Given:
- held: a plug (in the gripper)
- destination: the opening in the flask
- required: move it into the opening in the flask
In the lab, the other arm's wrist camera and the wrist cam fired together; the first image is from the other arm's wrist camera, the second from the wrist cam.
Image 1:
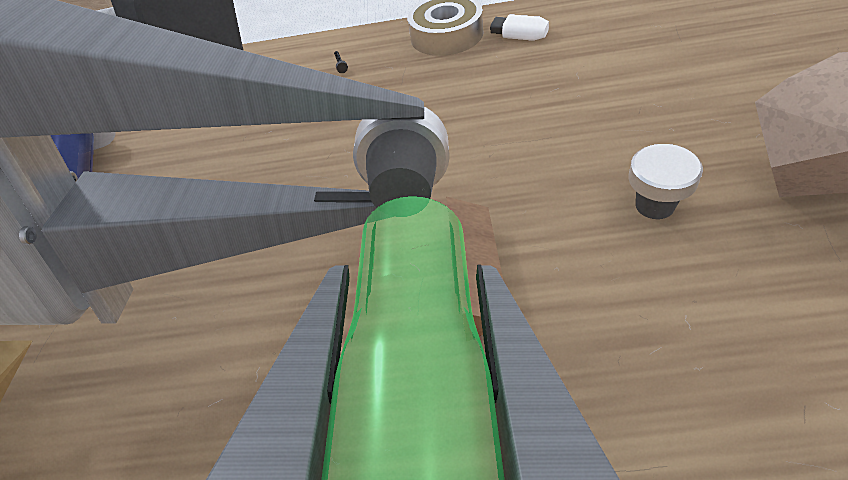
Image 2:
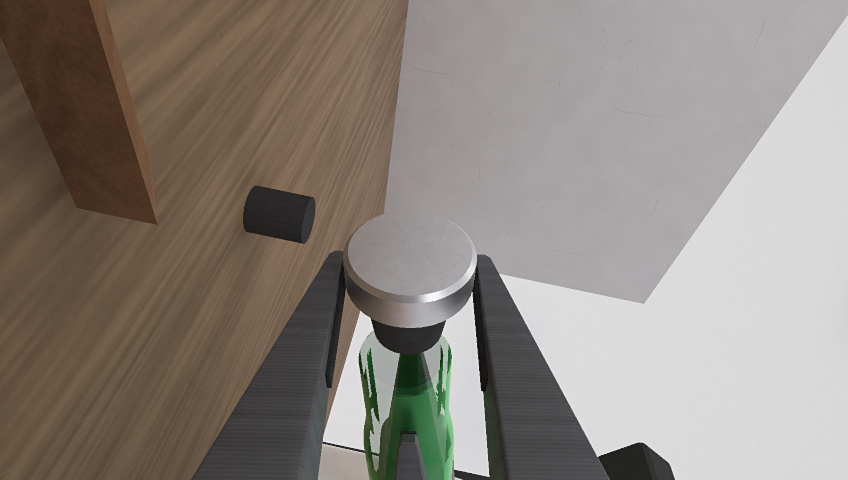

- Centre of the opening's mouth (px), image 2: (405, 355)
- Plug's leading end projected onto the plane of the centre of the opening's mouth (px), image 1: (399, 232)
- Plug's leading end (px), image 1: (400, 193)
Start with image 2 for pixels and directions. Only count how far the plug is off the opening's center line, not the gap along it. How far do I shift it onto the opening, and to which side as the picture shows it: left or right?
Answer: 1.0 mm to the left
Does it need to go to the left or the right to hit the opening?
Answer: left
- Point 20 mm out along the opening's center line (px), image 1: (412, 186)
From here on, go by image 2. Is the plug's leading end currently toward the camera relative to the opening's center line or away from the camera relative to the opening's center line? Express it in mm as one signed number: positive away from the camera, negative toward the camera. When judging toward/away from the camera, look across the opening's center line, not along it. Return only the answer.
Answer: -3.2
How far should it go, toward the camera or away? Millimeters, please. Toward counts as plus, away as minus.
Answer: -3.2 mm
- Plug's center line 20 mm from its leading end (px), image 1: (401, 149)
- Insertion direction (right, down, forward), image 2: [0.01, 0.73, 0.69]
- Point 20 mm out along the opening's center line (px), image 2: (402, 302)
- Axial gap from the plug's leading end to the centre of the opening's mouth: 15.4 mm
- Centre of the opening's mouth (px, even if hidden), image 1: (412, 236)
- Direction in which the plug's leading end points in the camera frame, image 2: [-0.03, 0.73, 0.69]
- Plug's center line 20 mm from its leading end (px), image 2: (410, 263)
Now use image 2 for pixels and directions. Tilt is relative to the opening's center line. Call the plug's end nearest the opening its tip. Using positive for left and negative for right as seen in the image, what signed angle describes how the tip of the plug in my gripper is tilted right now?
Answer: 2°
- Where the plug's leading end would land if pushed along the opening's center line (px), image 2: (409, 365)
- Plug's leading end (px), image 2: (408, 326)
